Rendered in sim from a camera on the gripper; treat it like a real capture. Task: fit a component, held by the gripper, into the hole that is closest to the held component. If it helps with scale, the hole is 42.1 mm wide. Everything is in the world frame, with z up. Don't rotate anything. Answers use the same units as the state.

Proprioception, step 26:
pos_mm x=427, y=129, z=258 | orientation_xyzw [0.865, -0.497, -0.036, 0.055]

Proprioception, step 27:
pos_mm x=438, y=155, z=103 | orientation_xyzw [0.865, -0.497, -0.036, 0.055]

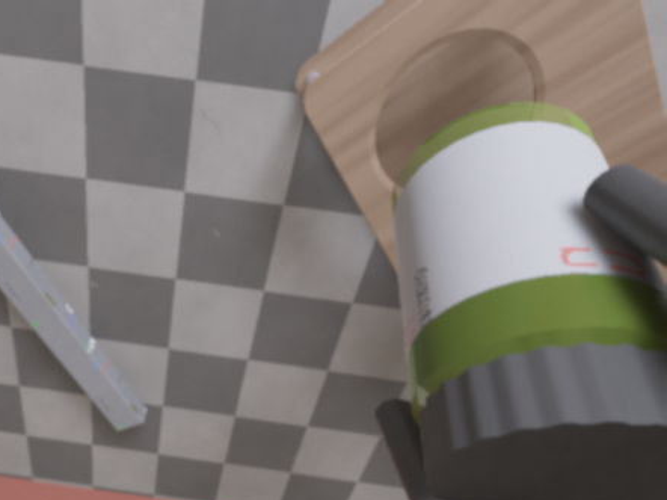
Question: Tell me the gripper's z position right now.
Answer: 103 mm

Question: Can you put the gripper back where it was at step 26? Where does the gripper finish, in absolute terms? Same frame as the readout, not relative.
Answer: x=427, y=129, z=258

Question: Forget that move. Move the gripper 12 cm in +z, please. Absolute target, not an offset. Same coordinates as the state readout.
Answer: x=438, y=155, z=223
